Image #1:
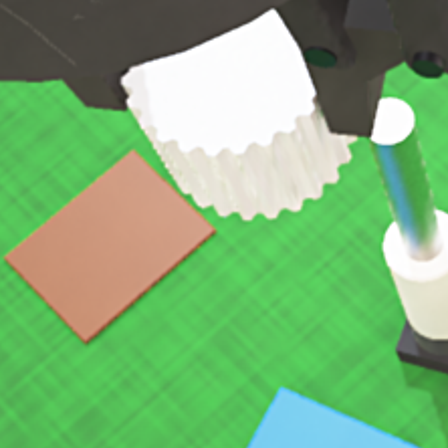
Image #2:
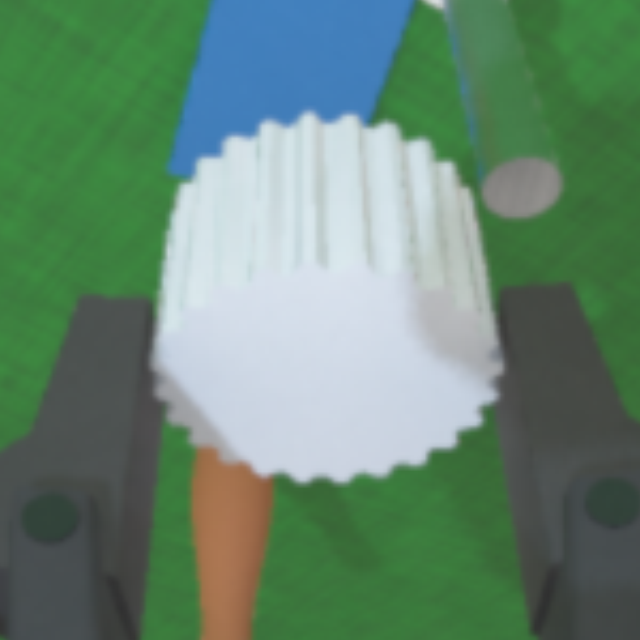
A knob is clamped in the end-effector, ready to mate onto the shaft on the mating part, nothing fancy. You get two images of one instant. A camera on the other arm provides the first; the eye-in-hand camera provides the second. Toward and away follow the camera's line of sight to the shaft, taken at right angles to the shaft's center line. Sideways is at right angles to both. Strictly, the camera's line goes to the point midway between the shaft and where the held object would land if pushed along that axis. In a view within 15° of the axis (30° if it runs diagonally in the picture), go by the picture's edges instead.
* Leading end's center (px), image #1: [260, 133]
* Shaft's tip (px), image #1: [388, 121]
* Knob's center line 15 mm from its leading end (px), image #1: [237, 84]
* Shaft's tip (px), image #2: [522, 188]
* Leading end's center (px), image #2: [323, 235]
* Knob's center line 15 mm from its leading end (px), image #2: [326, 335]
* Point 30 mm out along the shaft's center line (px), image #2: [574, 406]
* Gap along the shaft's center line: 0 mm
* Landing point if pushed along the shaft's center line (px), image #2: [323, 232]
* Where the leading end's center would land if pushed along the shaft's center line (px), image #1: [261, 135]

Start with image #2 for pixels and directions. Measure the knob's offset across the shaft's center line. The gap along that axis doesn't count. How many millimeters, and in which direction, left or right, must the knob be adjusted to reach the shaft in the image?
22 mm, right

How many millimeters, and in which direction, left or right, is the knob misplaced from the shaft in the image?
22 mm, left

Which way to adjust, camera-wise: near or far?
Near.

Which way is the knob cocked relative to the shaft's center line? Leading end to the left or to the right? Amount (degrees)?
0.0°

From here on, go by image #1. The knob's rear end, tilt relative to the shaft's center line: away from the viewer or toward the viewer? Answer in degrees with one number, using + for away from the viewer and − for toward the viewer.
0.8
